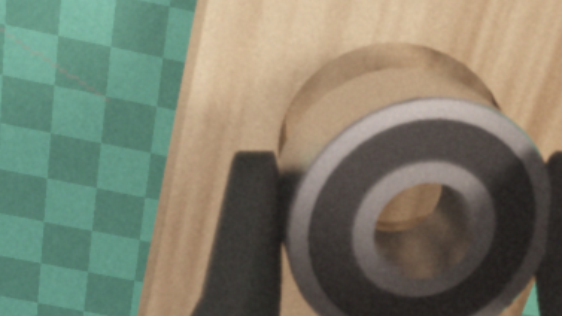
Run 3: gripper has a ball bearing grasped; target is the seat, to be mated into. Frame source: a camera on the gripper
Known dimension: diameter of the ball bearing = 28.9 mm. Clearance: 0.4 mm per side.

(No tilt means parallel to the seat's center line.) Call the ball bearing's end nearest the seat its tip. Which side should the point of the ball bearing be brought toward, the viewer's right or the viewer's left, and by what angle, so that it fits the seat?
The viewer's right, 12°
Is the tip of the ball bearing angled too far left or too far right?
Too far left
